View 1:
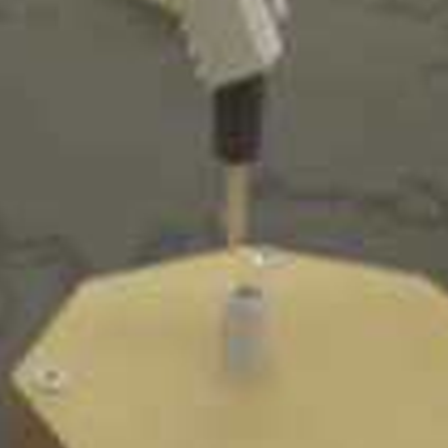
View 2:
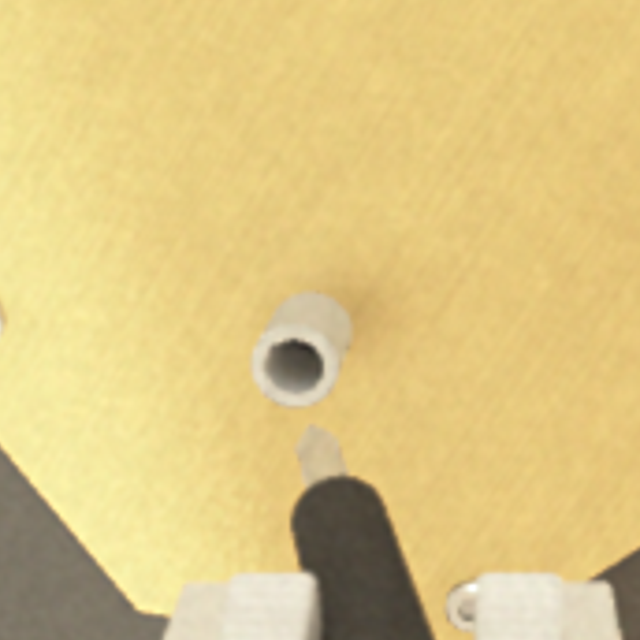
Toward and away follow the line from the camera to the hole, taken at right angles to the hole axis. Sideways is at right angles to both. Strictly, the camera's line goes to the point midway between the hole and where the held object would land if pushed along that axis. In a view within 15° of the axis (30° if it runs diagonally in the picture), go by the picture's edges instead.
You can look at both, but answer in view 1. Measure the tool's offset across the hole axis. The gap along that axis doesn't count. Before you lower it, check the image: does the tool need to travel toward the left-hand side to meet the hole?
No

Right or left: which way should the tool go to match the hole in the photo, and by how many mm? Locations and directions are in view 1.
Right, 3.5 mm

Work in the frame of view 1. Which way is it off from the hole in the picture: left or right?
Left

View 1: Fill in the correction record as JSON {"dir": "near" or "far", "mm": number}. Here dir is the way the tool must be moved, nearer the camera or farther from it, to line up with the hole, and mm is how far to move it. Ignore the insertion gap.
{"dir": "far", "mm": 3.1}

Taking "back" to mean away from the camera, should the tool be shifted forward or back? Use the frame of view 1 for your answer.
back

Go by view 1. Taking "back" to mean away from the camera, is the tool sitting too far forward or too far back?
too far forward

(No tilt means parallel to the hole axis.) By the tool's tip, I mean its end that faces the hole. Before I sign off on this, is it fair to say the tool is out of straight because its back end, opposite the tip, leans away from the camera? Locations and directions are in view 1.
No

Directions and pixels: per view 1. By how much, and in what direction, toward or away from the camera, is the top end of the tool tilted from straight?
13.8° toward the camera

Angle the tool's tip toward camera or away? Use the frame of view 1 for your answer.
toward
